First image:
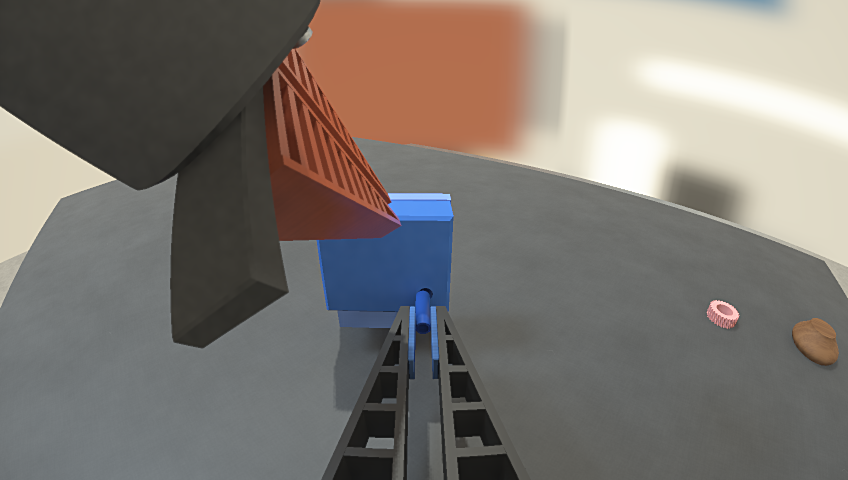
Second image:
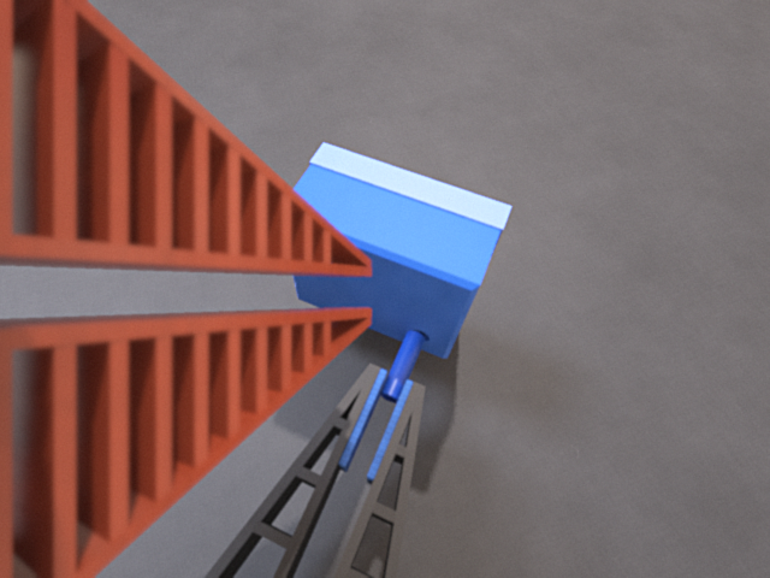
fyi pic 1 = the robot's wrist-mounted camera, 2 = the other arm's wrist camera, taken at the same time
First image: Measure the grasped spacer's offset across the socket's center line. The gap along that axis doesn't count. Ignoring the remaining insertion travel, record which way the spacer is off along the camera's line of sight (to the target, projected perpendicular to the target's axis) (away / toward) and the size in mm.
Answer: Away, 1.2 mm
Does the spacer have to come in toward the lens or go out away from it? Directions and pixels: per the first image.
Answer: in
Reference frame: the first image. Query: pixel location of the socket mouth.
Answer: (425, 294)
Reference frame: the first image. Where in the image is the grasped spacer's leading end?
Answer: (422, 296)
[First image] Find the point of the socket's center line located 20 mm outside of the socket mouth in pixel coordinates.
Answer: (426, 318)
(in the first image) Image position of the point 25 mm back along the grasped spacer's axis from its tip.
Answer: (423, 328)
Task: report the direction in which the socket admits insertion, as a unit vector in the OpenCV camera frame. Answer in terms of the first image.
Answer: [-0.03, -0.42, 0.91]
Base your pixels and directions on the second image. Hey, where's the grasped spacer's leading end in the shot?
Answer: (415, 336)
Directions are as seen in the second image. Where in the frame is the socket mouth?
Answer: (419, 335)
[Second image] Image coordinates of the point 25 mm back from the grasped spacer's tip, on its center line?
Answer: (389, 398)
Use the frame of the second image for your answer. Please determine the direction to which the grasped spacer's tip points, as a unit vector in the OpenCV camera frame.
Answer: [0.40, -0.78, 0.48]
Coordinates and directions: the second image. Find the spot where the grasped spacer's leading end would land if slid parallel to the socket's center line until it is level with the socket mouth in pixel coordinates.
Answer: (416, 335)
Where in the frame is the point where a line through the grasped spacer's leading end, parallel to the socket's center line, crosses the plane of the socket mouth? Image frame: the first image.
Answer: (422, 296)
